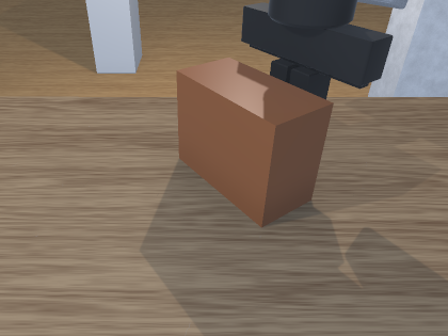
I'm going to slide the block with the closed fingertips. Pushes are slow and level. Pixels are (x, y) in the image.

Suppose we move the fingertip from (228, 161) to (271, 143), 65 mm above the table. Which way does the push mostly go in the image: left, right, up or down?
right

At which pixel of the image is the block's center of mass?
(243, 135)

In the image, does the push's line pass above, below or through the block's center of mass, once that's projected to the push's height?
Below it

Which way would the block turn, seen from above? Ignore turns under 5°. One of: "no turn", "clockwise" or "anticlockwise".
anticlockwise
